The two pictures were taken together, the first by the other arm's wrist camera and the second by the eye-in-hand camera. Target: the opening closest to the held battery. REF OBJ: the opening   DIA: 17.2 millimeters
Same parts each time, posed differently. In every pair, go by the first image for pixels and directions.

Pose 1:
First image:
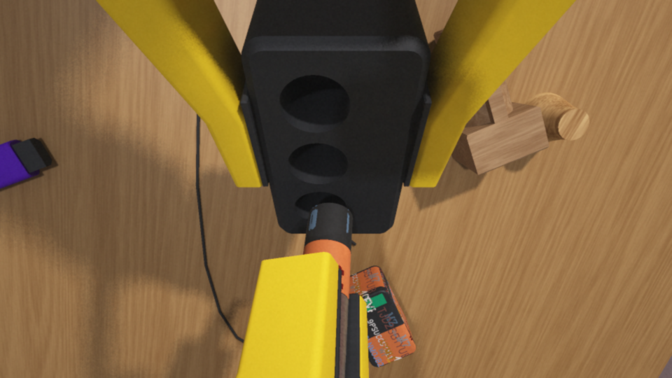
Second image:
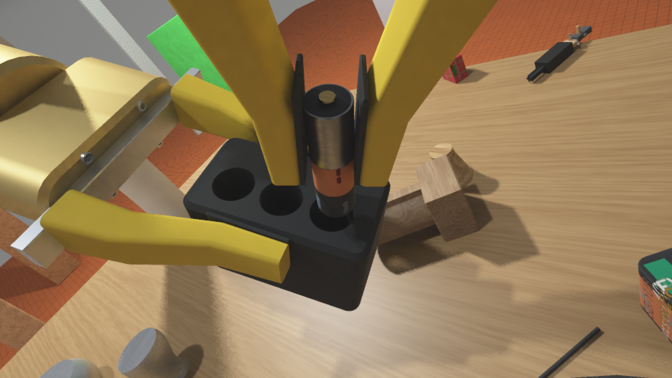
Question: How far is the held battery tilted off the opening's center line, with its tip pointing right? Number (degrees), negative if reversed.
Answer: 4
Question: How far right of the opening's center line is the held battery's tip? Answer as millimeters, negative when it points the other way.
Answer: 3.4
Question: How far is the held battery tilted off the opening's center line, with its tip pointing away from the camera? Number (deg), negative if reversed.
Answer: 3
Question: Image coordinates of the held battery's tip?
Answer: x=330, y=215
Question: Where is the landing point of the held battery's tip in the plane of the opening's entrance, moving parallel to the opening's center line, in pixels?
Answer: x=330, y=209
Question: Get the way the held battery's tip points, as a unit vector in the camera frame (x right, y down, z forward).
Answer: [0.07, -0.75, 0.66]

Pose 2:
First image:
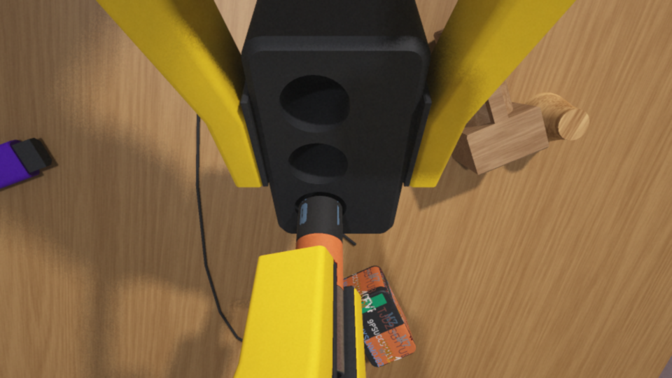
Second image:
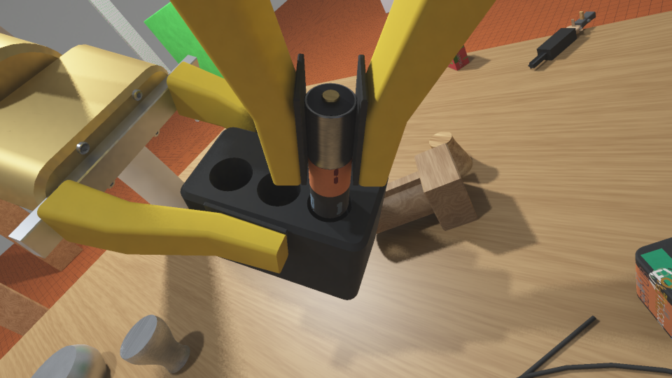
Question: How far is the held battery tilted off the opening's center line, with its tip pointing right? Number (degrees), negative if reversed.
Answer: 0
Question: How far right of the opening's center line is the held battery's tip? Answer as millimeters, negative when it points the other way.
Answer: 0.0
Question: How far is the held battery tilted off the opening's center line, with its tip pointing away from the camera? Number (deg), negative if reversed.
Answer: 0
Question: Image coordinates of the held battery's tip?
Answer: x=320, y=208
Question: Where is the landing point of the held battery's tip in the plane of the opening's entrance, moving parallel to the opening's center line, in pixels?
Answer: x=320, y=208
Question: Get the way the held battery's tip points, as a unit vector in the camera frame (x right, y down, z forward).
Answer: [0.00, -0.78, 0.63]

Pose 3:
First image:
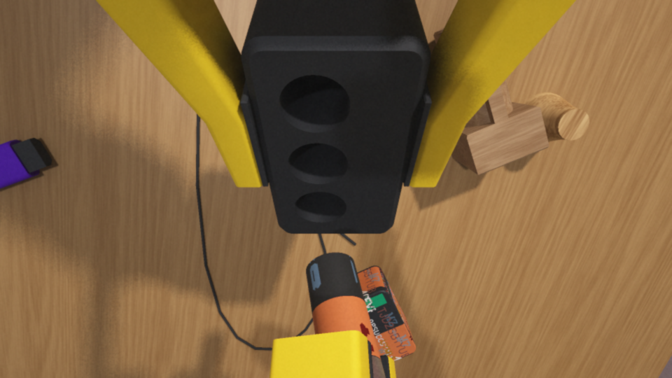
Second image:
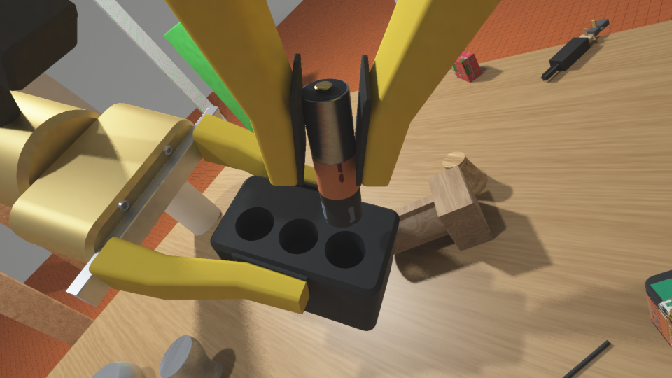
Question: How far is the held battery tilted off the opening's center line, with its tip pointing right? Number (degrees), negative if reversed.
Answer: -10
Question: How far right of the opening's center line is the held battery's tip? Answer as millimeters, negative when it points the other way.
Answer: 3.4
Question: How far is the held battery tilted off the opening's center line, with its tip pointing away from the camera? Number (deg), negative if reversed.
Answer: 8
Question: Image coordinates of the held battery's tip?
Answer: x=330, y=266
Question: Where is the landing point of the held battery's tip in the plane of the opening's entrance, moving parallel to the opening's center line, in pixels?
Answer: x=330, y=206
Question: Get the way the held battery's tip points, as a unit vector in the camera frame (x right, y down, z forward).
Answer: [-0.18, -0.67, 0.72]

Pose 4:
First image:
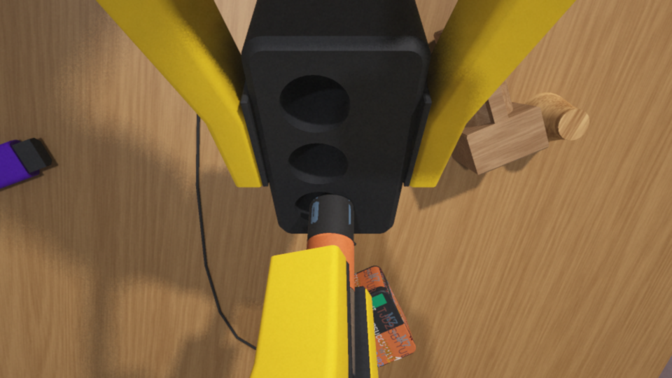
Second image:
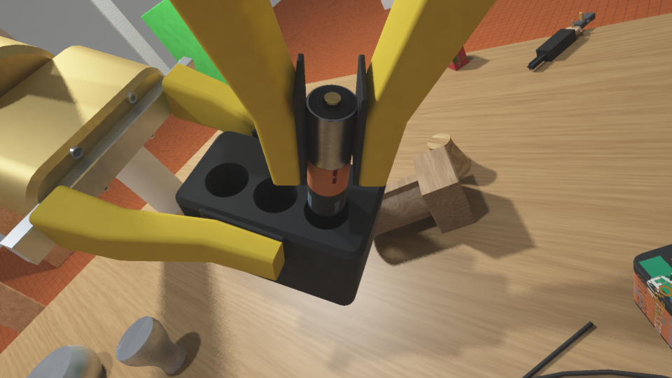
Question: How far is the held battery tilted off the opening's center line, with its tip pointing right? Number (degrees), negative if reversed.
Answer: 1
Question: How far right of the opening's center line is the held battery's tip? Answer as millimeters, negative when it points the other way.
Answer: 3.6
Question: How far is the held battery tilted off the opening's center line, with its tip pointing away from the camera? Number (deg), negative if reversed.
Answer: -2
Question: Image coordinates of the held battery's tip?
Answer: x=331, y=206
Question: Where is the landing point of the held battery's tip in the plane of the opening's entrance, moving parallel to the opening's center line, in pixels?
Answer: x=331, y=205
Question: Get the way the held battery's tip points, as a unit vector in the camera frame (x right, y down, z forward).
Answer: [0.02, -0.80, 0.60]

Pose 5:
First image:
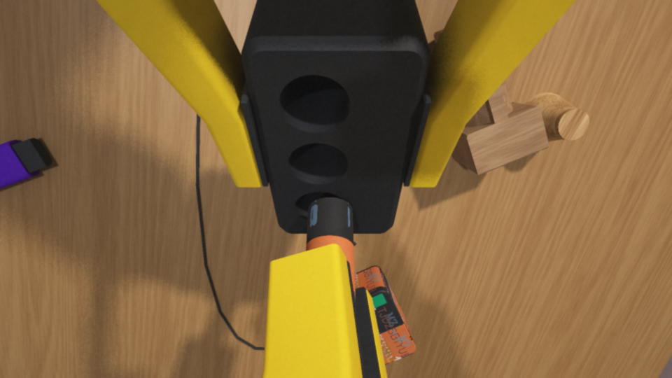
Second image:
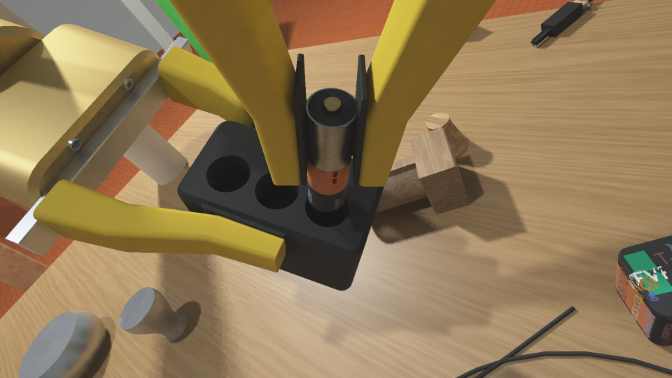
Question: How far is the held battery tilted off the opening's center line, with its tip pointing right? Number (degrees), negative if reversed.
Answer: 0
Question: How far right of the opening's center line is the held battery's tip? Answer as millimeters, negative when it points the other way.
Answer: 3.2
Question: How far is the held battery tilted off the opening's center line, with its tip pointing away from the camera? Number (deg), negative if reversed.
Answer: 0
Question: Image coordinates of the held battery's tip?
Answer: x=330, y=209
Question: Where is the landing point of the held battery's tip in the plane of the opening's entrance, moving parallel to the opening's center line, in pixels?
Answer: x=330, y=205
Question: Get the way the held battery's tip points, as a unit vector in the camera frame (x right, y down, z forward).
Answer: [0.00, -0.78, 0.63]
